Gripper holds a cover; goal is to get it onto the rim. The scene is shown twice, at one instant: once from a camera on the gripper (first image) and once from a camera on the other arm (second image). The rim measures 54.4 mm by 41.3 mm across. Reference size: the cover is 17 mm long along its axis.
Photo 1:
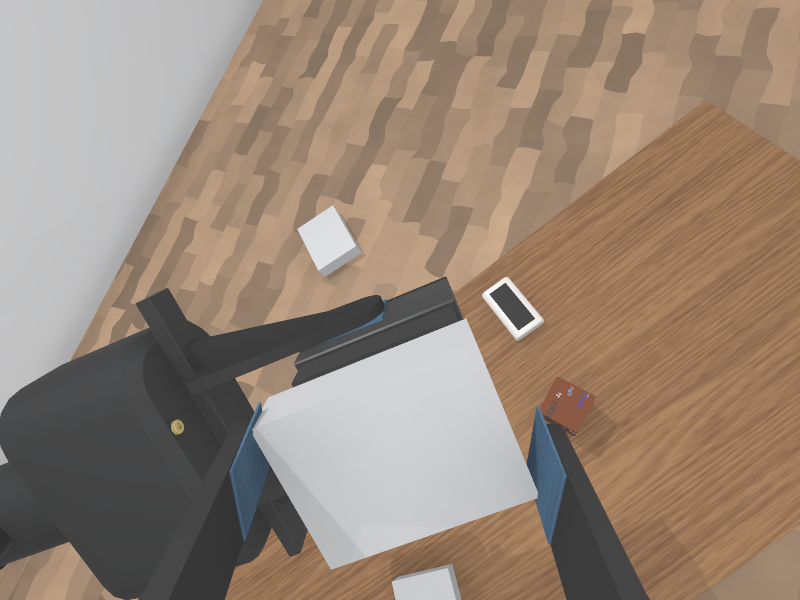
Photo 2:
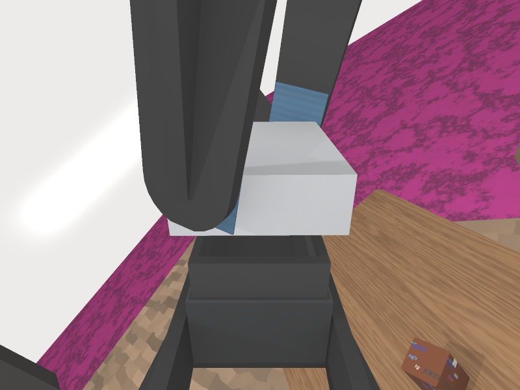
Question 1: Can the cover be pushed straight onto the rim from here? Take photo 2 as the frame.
Yes. It's lined up and straight, so guide it straight on.

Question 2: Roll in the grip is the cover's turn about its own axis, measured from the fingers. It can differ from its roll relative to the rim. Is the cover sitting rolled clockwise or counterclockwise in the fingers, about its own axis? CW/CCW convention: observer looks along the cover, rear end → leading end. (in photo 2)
counterclockwise
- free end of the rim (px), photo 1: (398, 408)
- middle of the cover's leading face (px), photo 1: (398, 427)
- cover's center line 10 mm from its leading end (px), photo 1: (398, 447)
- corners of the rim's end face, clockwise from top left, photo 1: (291, 383), (455, 318), (503, 431), (347, 488)
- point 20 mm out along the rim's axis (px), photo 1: (398, 445)
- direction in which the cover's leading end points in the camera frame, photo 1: [0.01, -0.27, 0.96]
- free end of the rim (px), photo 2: (259, 216)
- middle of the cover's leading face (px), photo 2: (259, 189)
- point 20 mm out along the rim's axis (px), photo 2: (259, 165)
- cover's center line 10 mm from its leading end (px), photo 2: (259, 162)
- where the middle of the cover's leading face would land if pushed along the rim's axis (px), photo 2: (259, 216)
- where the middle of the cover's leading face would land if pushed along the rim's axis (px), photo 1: (398, 408)

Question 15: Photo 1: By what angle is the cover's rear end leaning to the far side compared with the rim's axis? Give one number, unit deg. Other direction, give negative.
0

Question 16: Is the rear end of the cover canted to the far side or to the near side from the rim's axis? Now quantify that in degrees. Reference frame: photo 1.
0°
